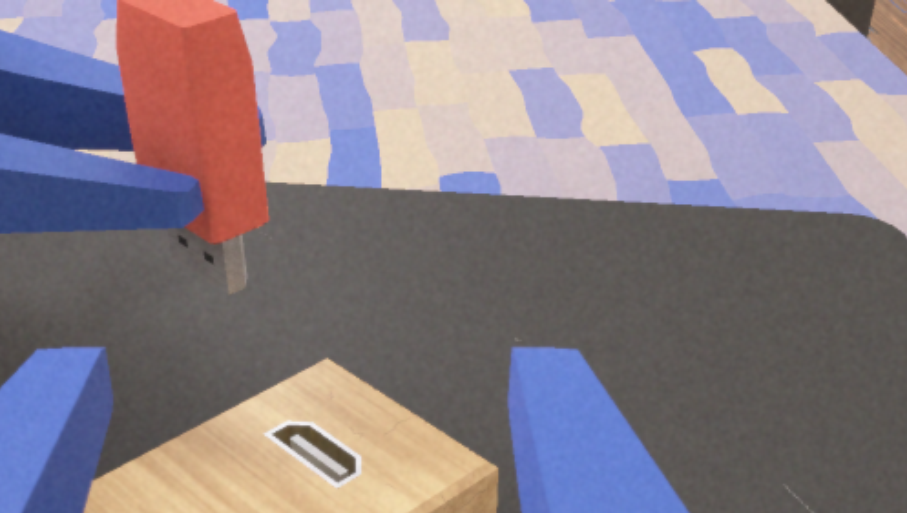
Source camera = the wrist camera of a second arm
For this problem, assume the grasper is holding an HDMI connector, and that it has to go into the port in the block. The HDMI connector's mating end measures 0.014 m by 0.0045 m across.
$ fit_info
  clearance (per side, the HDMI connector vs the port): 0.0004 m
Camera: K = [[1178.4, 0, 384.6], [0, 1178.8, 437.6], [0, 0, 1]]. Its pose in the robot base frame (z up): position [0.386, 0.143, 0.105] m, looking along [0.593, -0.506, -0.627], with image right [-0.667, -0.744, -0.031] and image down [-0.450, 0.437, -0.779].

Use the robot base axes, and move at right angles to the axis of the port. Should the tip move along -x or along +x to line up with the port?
-x
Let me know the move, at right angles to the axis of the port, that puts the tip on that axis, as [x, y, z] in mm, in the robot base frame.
[-19.6, -0.8, 0.0]
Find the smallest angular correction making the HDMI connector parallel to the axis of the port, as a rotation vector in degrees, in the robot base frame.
[0, 0, 0]
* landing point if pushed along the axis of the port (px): [230, 392]
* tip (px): [213, 271]
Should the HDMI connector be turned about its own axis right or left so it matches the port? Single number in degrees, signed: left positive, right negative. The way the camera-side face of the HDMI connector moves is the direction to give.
-1
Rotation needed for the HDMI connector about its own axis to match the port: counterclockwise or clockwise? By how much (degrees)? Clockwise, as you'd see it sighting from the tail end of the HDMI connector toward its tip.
counterclockwise, 1°
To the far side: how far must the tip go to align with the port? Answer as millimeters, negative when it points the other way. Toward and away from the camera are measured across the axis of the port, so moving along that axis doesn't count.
-15.9
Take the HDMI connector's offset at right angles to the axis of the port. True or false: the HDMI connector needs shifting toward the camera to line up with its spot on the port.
True
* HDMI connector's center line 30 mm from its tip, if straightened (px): [183, 57]
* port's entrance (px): [318, 449]
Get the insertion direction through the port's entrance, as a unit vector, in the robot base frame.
[0.00, 0.00, -1.00]
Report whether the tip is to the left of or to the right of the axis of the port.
left
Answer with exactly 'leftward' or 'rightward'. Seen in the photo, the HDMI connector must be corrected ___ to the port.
rightward
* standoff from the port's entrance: 20.8 mm
